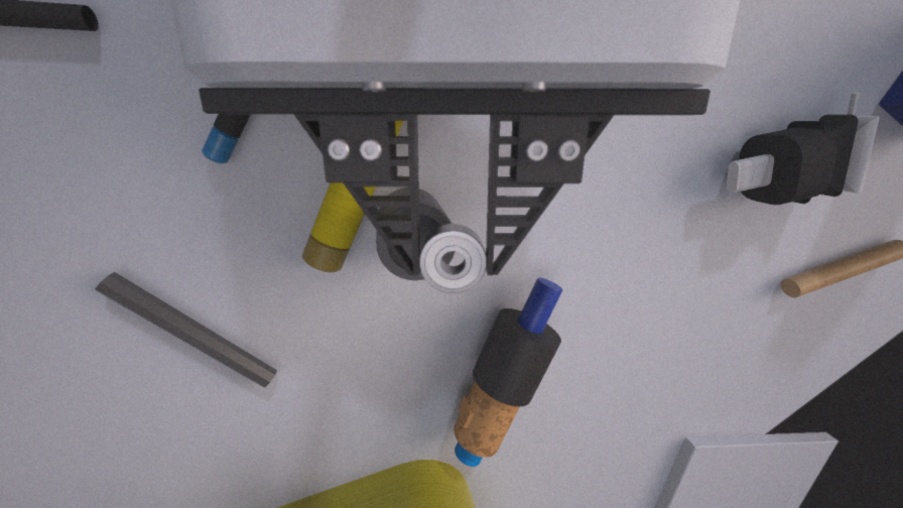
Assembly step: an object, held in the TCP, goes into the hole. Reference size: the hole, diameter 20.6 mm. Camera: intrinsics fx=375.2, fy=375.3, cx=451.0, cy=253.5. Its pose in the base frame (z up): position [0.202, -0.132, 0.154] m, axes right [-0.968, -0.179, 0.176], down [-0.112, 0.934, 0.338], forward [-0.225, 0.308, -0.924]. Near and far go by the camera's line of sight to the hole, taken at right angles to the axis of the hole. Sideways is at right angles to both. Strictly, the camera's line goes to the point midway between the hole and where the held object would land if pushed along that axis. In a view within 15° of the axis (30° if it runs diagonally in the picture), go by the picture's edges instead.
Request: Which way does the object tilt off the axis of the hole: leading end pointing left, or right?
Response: right
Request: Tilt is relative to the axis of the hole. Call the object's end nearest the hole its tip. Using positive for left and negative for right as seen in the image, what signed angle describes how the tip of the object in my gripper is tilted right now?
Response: -10°
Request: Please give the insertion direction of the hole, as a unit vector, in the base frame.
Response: [0.00, 0.00, -1.00]
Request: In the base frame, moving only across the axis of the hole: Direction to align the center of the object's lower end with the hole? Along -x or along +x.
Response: +x
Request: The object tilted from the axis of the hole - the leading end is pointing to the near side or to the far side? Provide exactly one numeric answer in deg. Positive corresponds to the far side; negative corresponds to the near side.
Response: 4
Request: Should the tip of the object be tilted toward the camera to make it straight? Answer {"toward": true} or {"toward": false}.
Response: {"toward": true}
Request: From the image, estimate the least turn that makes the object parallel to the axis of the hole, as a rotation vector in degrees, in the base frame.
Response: [1, -10, 0]
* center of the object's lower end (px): (453, 254)
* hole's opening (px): (417, 243)
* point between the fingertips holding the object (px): (453, 271)
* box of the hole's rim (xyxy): [387, 214, 446, 271]
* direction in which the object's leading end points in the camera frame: [0.01, -0.33, 0.94]
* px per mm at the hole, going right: 2.9
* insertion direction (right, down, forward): [-0.18, -0.34, 0.92]
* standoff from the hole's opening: 13.0 mm
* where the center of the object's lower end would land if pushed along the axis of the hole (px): (446, 241)
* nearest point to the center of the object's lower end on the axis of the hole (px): (421, 257)
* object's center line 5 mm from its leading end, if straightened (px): (456, 260)
